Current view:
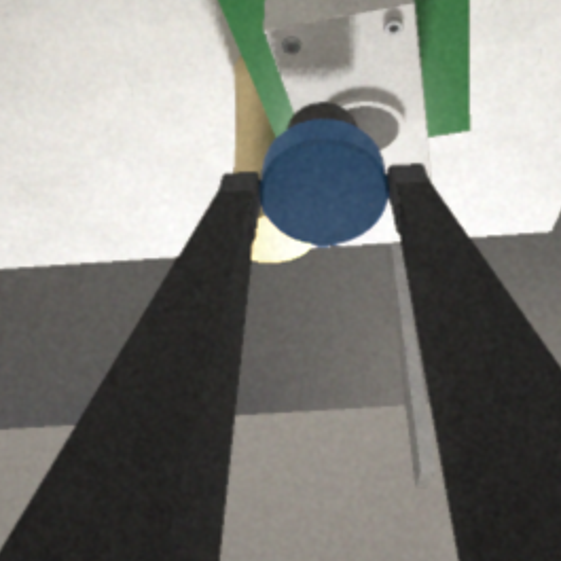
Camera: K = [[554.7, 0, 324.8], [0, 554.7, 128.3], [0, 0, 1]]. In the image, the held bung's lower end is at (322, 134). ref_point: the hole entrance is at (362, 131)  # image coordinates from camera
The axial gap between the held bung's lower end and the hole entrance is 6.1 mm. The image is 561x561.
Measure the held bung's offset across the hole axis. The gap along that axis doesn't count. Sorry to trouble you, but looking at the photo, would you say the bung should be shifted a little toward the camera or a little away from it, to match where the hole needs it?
away
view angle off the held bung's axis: 29 degrees
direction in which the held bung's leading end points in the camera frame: [-0.02, -0.47, 0.88]
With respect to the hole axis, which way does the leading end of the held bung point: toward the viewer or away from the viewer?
away
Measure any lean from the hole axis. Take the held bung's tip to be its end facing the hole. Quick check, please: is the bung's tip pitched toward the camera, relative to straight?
No
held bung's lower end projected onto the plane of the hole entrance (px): (321, 117)
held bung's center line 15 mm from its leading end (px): (323, 163)
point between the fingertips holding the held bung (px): (323, 182)
